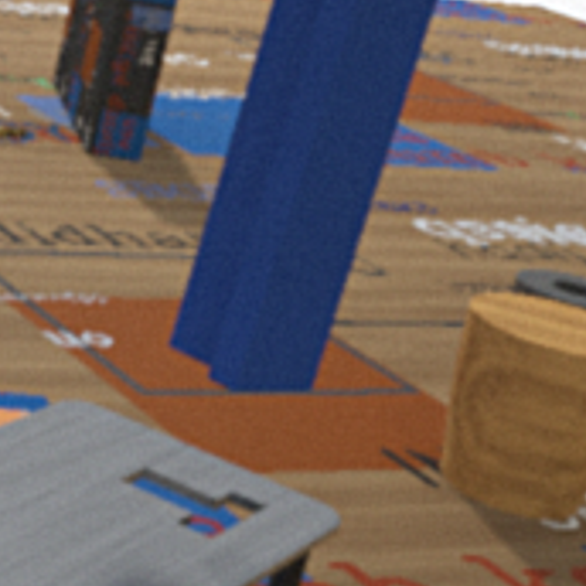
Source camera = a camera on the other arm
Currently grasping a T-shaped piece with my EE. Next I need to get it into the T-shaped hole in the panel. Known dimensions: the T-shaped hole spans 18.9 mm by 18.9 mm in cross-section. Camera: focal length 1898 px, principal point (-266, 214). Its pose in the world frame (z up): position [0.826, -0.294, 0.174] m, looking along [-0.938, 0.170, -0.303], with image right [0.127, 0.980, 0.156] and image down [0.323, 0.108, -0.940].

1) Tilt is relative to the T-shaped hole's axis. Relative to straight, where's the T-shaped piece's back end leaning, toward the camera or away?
It's leaning away from the camera.
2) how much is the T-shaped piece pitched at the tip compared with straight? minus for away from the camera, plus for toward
+5.1°
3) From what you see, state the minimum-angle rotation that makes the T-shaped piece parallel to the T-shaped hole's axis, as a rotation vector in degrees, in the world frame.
[5, 3, 0]
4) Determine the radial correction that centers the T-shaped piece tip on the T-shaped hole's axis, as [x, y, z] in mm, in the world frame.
[2.3, -2.6, 0.0]
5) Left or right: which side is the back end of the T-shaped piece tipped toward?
Right
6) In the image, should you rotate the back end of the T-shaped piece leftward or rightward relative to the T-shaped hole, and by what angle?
Leftward, 2.7°
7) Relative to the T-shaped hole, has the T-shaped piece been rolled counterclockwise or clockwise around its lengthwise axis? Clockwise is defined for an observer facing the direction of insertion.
Clockwise
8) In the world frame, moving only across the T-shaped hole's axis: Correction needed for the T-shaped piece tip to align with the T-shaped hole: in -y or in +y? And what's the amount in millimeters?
-y, 2.6 mm
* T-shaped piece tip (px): (227, 369)
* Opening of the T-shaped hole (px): (185, 497)
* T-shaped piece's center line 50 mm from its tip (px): (325, 54)
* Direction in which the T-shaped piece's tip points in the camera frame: [-0.23, 0.95, 0.23]
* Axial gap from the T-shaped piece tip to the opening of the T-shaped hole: 21.0 mm
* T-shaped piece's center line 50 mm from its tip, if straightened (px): (308, 54)
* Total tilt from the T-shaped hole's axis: 5.8 degrees
